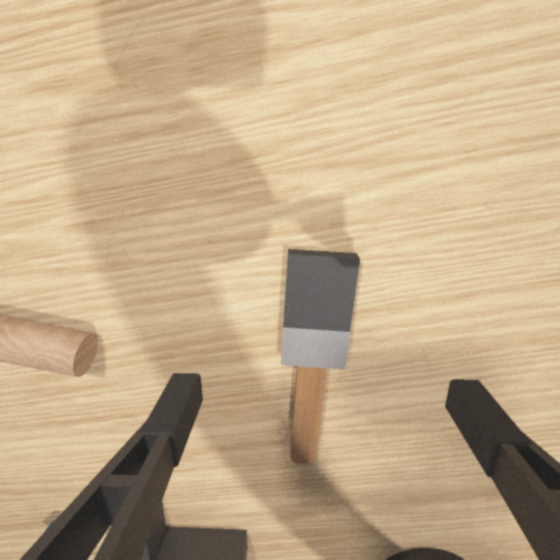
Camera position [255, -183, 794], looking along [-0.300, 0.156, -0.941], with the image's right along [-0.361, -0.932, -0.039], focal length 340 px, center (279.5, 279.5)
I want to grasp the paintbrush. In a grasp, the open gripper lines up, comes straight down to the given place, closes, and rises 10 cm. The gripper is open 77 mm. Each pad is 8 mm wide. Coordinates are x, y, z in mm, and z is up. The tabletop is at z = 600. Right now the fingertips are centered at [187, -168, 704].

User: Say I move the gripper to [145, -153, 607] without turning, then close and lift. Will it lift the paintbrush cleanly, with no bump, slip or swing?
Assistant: Yes.
